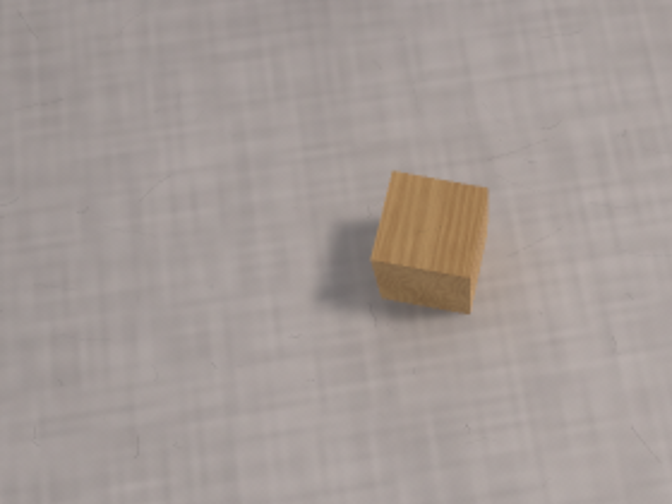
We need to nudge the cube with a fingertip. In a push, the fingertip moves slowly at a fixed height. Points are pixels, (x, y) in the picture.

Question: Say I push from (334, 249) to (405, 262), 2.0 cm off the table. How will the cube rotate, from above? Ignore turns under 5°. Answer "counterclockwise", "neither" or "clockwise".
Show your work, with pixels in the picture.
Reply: In the picture, it goes mostly right.
The center of mass is at (432, 245).
The push's line passes below the center of mass.
Pushing right, below the center of mass, turns it counterclockwise.
Answer: counterclockwise
